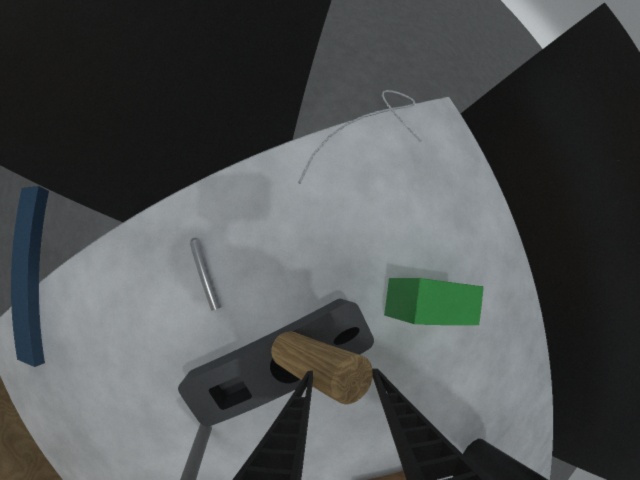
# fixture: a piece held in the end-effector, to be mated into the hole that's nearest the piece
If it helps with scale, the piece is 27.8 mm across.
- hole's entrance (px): [288, 367]
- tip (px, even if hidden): [287, 348]
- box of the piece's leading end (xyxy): [273, 333, 301, 363]
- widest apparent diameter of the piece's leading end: 31 px
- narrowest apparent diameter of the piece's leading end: 27 px
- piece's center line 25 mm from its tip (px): [303, 357]
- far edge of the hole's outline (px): [293, 382]
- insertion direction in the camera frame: [-0.21, 0.11, 0.97]
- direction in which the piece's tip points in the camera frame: [-0.54, 0.11, 0.83]
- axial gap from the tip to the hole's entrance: 4.4 mm
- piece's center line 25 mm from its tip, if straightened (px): [290, 358]
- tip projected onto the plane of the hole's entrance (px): [287, 347]
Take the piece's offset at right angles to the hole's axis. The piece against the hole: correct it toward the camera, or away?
away
